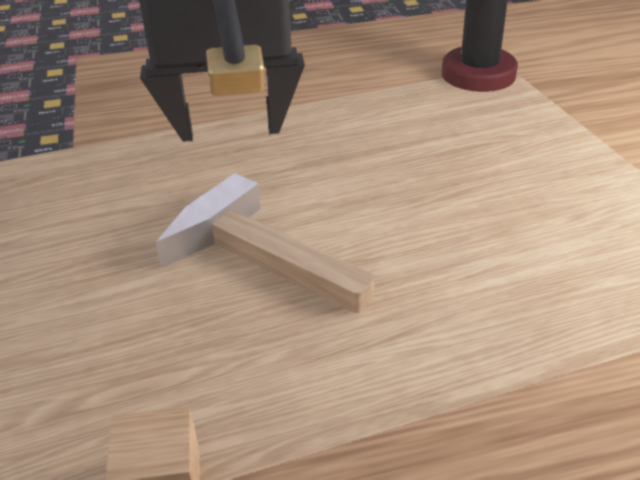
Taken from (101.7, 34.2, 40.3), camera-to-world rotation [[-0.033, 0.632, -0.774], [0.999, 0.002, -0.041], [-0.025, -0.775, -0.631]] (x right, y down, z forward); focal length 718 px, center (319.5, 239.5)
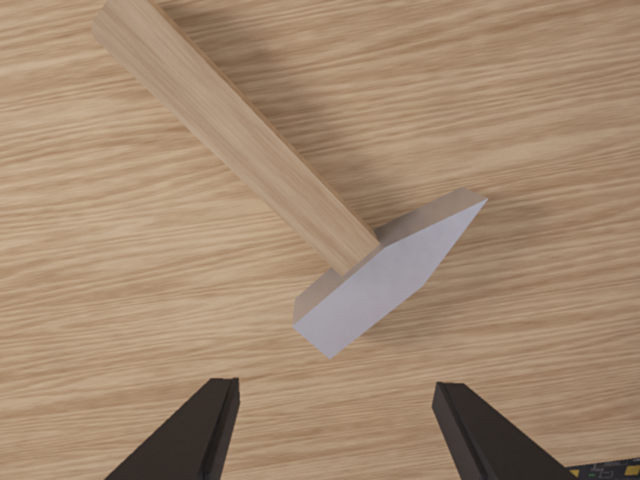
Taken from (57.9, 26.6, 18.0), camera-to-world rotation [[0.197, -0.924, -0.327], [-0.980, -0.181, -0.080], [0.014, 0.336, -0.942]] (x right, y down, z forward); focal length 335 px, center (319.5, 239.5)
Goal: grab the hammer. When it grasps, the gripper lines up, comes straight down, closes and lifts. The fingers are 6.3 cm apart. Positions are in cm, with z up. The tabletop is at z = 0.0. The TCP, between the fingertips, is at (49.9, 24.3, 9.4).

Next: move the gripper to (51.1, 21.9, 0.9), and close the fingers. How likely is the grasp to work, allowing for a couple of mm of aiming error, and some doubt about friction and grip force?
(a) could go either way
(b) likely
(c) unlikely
a

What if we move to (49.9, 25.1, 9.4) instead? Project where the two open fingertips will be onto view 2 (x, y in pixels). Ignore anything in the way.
(212, 386) and (407, 389)

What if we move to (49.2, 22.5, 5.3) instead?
(295, 337) and (434, 340)
